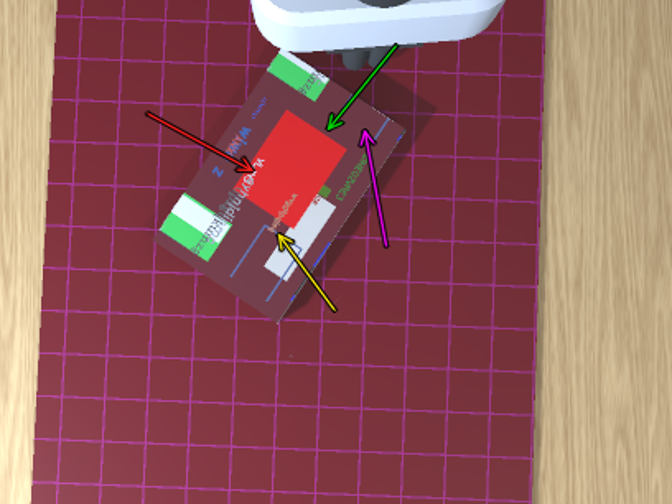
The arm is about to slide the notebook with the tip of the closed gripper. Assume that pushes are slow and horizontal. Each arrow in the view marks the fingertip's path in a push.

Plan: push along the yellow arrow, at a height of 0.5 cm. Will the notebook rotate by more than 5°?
Yes.
